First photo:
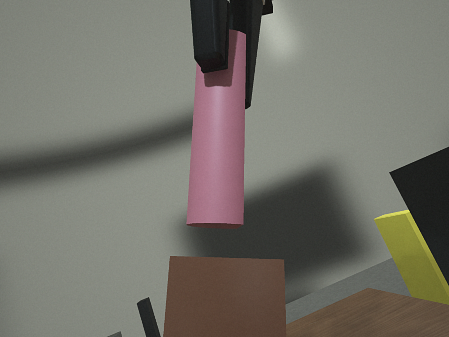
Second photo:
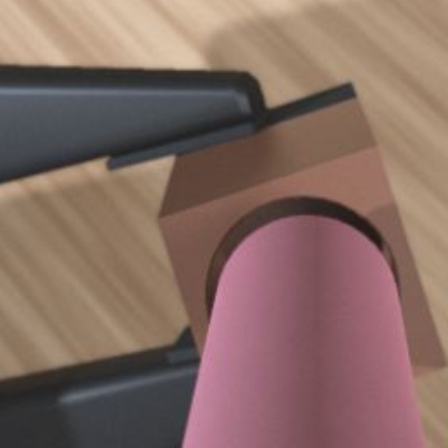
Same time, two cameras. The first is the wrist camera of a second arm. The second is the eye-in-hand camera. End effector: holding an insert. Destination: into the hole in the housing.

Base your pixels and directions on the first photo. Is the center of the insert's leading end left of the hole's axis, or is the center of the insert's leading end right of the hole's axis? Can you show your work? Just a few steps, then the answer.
Tip at (220, 226), hole at (226, 259)
Gap along the axis ≈ 10.1 mm
Pushed straight in, it lands at (219, 259)
Its miss has a component of 7.0 px left
Scale that way ≈ 3.26 px/mm
Offset = 7.0 / 3.26 = 2.1 mm
=> Left
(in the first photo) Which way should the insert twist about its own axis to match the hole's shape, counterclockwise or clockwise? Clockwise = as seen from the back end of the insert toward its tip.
Clockwise
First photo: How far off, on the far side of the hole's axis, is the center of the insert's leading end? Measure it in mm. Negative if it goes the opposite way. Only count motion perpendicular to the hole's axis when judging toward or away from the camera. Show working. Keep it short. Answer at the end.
The first photo: tip at (220, 226), hole at (226, 259)
The second photo: tip at (307, 307), hole at (303, 293)
Let g be the gap along the axis, d the offset away from the first photo's camera, and s the offset to the right in the first photo
s ≈ -2.1 mm
In the first photo it looks 10.0 mm out along the axis: 1.0 g - 0.03 d = 10.0
In the second photo it looks 0.3 mm across the axis (right is positive): 0.98 d + 0.22 s = 0.3
Solving: g = 10.0 mm, d = 0.8 mm
=> +0.8
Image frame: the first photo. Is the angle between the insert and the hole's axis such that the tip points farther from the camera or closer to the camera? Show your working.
Tip at (220, 226)
50 mm back along its center line: (225, 86)
If it were straight, that would be at (225, 89)
The difference has a component of 4.0 px closer to the camera
At about 1.55 px/mm, that's 4.0 / 1.55 = 2.6 mm
Its back end leans asin(2.6 / 50) = 3° that way, so its tip points farther from the camera
=> Farther
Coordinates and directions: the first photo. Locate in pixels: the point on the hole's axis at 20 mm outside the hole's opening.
(228, 195)
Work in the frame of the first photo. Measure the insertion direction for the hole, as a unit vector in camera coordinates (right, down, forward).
[-0.03, 0.95, -0.31]
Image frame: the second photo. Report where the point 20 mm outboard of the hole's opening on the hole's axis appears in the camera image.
(310, 364)
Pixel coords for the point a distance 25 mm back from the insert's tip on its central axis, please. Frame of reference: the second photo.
(305, 416)
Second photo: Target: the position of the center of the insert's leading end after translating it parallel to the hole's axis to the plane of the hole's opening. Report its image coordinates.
(303, 275)
